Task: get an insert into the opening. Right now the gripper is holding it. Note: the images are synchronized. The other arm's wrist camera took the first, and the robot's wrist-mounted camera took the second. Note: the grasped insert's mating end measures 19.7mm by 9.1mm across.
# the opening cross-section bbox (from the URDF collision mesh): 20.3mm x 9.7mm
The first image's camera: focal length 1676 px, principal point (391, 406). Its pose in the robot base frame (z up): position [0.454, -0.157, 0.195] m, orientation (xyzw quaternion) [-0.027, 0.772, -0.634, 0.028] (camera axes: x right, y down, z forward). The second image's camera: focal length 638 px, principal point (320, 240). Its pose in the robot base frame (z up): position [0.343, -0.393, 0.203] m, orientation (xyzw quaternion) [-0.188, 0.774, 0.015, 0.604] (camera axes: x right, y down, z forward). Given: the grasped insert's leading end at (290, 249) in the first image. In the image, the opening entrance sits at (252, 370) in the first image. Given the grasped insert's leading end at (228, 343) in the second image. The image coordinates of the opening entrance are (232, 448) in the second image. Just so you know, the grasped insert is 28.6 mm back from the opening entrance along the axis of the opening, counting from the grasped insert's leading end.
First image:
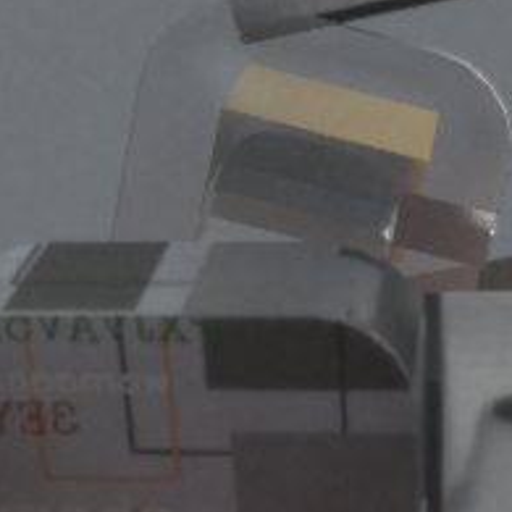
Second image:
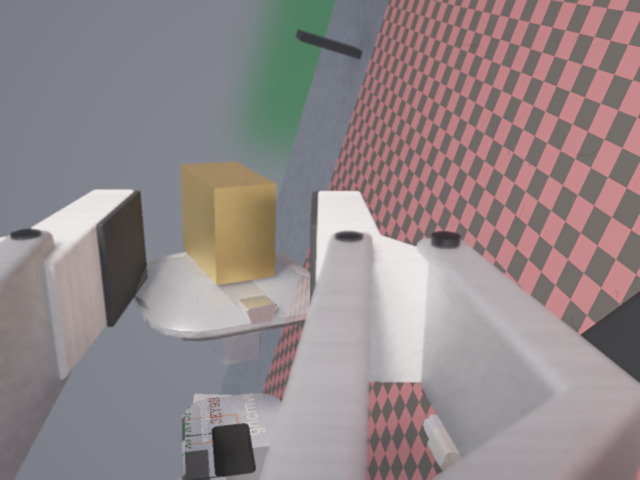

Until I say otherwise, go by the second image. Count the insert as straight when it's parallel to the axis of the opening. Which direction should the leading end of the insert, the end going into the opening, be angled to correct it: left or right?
right

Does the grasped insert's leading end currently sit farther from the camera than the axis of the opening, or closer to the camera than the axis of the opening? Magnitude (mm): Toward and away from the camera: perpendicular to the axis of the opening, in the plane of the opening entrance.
Farther, 0.3 mm

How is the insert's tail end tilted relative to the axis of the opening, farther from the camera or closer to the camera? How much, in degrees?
0 degrees

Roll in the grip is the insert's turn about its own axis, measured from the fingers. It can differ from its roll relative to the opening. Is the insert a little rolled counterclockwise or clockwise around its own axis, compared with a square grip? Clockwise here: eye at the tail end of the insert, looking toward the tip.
Counterclockwise

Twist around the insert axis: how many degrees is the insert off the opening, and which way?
15°, counterclockwise

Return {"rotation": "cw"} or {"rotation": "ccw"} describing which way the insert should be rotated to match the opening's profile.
{"rotation": "cw"}
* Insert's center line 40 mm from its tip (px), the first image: (331, 138)
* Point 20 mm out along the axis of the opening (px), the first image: (281, 281)
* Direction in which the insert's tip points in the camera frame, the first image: [-0.07, 0.43, -0.90]
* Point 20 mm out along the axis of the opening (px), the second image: (229, 376)
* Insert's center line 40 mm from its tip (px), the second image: (225, 174)
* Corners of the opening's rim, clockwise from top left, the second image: (211, 426), (248, 422), (257, 472), (214, 478)
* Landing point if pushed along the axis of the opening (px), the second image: (232, 447)
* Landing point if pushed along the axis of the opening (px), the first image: (249, 370)
